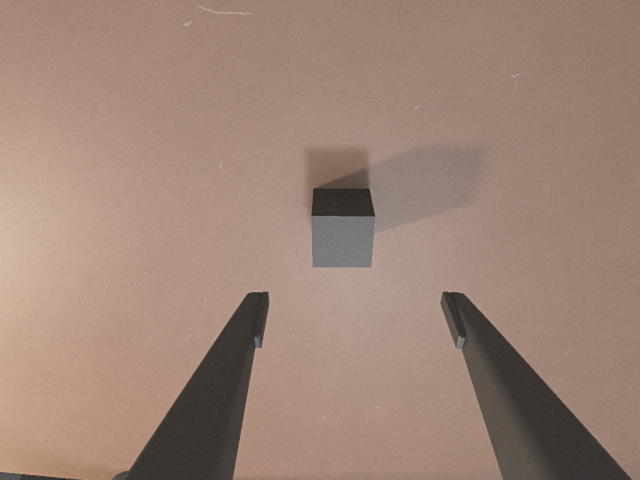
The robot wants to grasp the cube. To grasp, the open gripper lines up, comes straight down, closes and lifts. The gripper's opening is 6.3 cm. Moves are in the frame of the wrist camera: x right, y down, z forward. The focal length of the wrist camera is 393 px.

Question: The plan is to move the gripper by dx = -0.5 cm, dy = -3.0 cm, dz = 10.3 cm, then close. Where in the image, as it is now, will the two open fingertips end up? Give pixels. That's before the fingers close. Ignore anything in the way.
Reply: (282, 226) and (383, 226)

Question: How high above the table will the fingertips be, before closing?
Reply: 1.5 cm

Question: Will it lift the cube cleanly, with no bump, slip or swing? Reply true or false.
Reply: true

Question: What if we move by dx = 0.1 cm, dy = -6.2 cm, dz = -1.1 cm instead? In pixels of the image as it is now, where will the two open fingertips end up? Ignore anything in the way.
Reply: (269, 118) and (455, 116)

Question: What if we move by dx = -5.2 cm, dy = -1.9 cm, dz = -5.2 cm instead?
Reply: (20, 247) and (287, 246)

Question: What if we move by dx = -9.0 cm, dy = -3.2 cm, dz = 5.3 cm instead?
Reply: (102, 217) and (227, 217)

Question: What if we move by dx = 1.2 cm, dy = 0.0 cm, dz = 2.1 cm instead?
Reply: (304, 289) and (454, 289)

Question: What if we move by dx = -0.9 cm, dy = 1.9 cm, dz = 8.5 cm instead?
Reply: (272, 308) and (381, 308)

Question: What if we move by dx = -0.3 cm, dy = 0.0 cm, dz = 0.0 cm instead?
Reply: (261, 296) and (433, 297)

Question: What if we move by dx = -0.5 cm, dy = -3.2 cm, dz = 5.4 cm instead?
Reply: (272, 218) and (397, 217)
